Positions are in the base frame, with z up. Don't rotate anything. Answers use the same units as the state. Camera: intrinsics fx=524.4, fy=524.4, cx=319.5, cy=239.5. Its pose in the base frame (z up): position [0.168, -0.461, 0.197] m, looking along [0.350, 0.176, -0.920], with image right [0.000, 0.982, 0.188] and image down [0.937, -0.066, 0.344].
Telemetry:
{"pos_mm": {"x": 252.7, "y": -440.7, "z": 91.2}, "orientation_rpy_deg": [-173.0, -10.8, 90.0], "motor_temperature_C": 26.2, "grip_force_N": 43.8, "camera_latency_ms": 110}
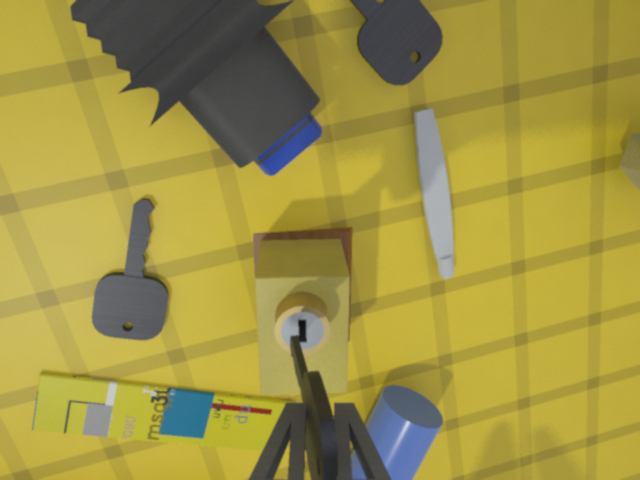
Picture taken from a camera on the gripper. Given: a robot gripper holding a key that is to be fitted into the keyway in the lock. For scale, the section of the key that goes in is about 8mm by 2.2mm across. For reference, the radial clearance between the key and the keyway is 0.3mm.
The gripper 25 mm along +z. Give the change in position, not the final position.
{"x": 0.0, "y": 0.0, "z": 25.0}
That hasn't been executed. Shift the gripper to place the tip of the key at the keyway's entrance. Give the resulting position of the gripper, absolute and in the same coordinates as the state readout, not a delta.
{"x": 253.0, "y": -436.8, "z": 84.7}
